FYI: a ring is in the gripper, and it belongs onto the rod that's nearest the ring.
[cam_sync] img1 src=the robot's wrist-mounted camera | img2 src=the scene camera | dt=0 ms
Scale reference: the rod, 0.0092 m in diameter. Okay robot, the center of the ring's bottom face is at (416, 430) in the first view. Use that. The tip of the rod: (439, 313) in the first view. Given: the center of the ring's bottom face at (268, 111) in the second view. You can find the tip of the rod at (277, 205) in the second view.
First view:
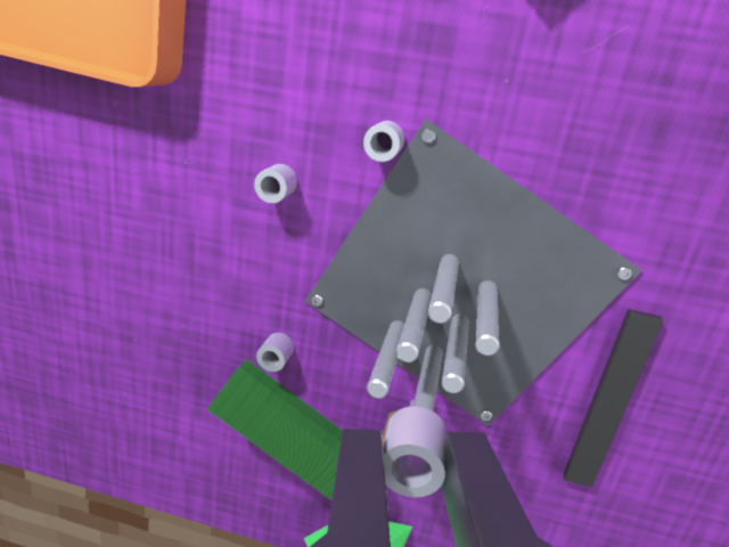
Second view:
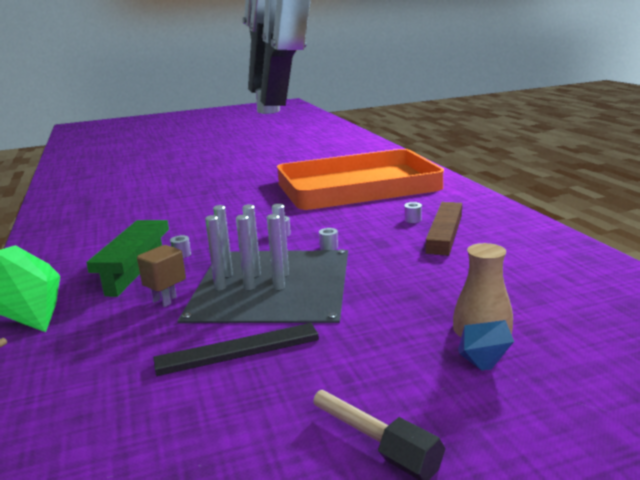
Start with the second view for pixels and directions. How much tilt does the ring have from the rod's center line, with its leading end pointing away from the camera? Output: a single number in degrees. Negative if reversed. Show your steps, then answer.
If it were straight, the ring would be seen about 80° from end-on
It's seen about 78° from end-on
Its back end leans 80 - 78 = 2° closer to the camera, so its leading end points farther from the camera
So: +2

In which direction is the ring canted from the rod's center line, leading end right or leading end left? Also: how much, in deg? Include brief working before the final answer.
Leading end at (268, 111)
10 mm back along its center line: (267, 97)
If it were straight, that would be at (267, 97)
The difference has a component of 0.2 px right
At about 1.4 px/mm, that's 0.2 / 1.4 = 0.1 mm
Its back end leans asin(0.1 / 10) = 1° that way, so its leading end points left
So: 1° left

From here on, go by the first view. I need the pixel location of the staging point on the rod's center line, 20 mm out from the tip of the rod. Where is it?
(434, 337)

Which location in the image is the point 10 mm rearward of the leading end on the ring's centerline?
(413, 455)

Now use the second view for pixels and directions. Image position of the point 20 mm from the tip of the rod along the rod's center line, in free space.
(275, 180)

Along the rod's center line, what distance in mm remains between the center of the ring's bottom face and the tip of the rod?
72.3 mm

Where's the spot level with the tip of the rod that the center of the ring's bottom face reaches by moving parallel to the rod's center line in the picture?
(276, 205)

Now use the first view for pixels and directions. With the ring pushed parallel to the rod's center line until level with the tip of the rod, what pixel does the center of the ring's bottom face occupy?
(439, 315)
